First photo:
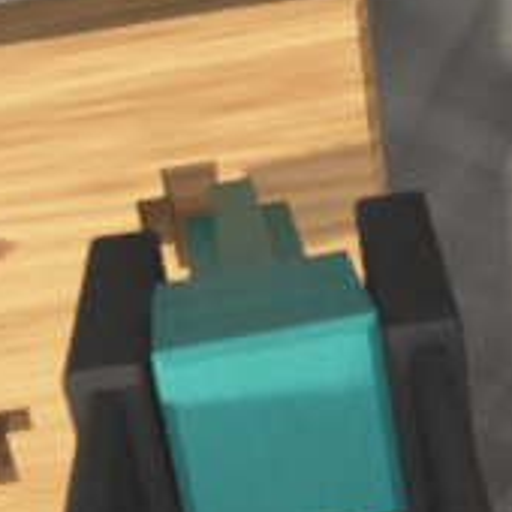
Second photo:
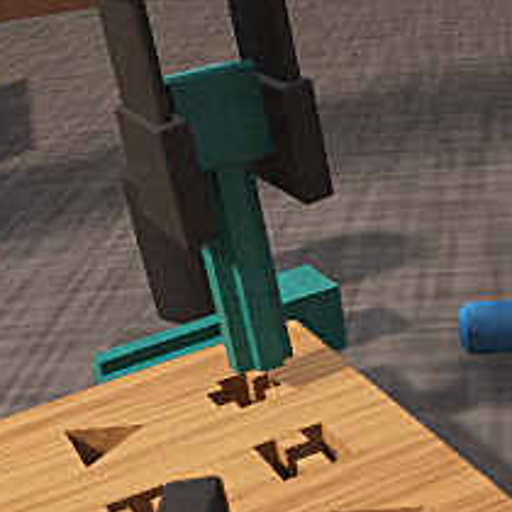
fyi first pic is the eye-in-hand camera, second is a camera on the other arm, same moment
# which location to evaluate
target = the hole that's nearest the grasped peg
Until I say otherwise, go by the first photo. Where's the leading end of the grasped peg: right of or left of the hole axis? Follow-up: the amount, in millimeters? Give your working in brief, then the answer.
Tip at (239,229), hole at (196,215)
Gap along the axis ≈ 4.7 mm
Pushed straight in, it lands at (236,212)
Its miss has a component of 39.8 px right
Scale that way ≈ 8.01 px/mm
Offset = 39.8 / 8.01 = 5.0 mm
Answer: 5.0 mm right
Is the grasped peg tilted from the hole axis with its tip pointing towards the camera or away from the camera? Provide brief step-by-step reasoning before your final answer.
If it were straight, the grasped peg would be seen about 27° from end-on
It's seen about 16° from end-on
Its tail end leans 27 - 16 = 11° towards the camera, so its tip points away from the camera
Answer: away
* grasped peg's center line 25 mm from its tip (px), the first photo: (252,292)
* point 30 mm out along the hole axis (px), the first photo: (210,340)
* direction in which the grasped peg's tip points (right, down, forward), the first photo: [-0.08, -0.27, 0.96]
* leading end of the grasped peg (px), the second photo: (262,363)
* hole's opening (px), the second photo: (243,389)
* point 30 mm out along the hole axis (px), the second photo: (219,258)
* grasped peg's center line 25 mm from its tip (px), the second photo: (236,248)
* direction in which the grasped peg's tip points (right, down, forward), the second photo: [0.17, 0.90, 0.40]
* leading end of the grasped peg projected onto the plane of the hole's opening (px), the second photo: (265,383)
